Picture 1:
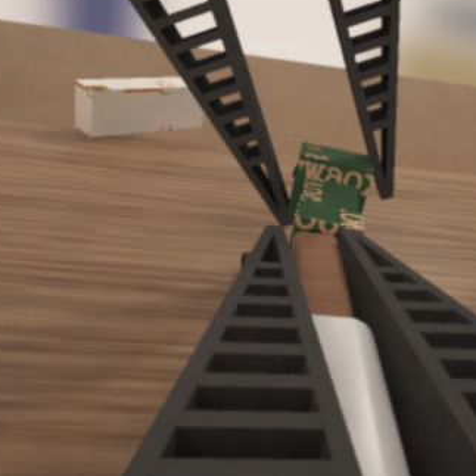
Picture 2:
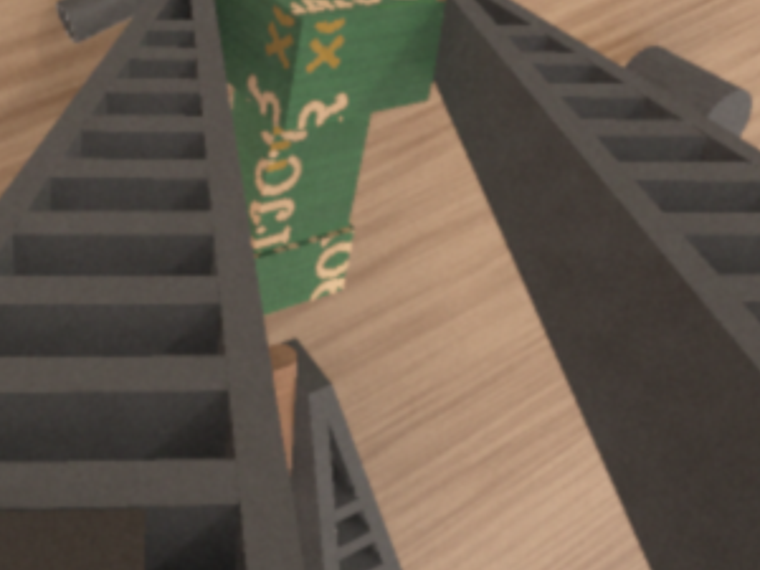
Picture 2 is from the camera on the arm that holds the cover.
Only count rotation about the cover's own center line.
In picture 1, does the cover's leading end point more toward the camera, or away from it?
Toward
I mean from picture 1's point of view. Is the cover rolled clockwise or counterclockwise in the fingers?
Clockwise
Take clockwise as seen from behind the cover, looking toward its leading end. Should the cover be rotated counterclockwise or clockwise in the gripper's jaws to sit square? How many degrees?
28° clockwise
